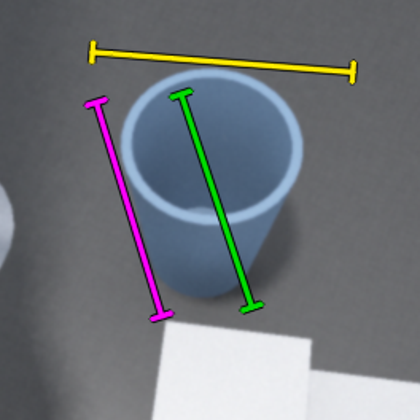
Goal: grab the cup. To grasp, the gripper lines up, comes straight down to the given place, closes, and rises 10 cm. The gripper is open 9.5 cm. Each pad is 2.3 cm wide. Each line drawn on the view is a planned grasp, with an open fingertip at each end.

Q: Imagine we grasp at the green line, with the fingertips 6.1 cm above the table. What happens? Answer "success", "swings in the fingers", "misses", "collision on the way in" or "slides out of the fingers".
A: success
